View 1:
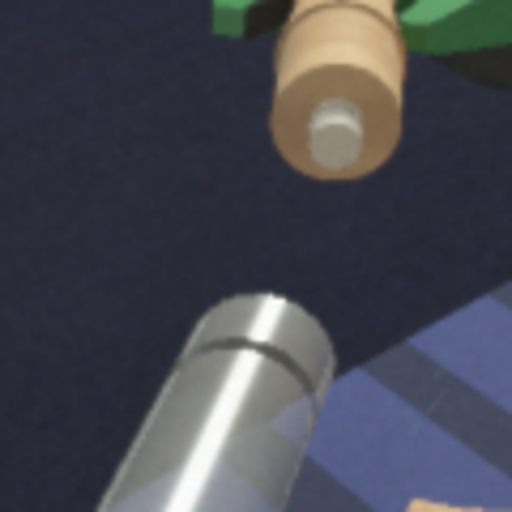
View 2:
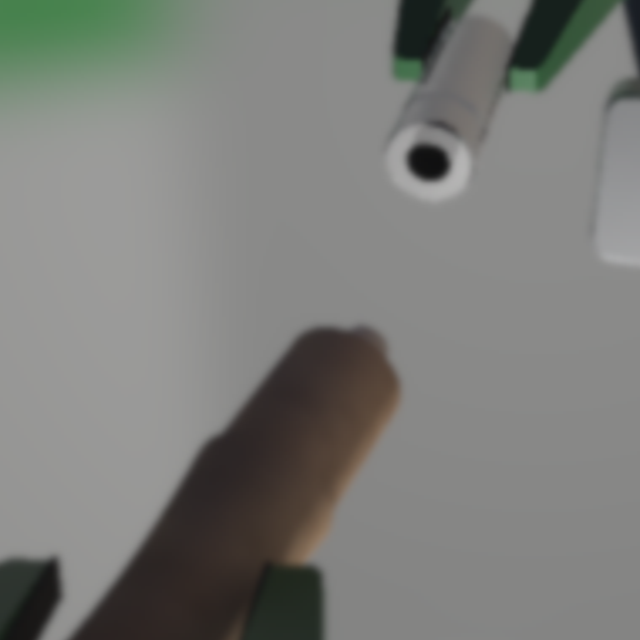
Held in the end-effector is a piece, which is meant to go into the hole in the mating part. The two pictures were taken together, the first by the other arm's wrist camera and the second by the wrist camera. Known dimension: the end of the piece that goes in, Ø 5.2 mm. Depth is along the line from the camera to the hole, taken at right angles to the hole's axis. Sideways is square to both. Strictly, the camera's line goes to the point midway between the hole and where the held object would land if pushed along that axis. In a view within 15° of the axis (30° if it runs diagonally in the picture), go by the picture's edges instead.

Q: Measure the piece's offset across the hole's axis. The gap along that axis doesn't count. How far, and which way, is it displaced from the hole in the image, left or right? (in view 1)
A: 2 mm left

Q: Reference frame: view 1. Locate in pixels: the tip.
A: [335, 145]

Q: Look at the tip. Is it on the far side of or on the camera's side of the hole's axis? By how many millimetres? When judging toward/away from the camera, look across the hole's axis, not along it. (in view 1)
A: Camera's side, 5 mm

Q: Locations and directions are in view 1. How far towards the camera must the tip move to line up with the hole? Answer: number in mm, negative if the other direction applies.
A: -5

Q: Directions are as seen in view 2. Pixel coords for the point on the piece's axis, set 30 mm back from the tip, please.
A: [220, 552]

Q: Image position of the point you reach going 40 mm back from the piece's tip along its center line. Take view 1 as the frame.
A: [344, 7]

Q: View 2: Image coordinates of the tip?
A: [367, 344]

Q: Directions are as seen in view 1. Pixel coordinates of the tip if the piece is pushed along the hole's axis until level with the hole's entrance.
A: [260, 301]

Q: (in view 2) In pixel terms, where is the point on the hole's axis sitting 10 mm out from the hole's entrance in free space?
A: [409, 205]

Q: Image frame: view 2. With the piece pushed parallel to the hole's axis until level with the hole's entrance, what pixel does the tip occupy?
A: [429, 196]

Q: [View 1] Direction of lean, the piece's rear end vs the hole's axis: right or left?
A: Left

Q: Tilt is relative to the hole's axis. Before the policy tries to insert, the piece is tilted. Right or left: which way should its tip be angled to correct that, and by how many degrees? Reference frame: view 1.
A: Left, 9 degrees

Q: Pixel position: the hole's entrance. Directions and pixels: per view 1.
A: [263, 355]

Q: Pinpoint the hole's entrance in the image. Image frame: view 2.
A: [428, 162]

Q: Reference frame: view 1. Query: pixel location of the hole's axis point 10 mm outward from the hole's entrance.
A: [291, 293]

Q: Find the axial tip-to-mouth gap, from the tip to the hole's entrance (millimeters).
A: 30 mm

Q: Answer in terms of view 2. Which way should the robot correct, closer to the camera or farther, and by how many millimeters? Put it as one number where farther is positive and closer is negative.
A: -5 mm
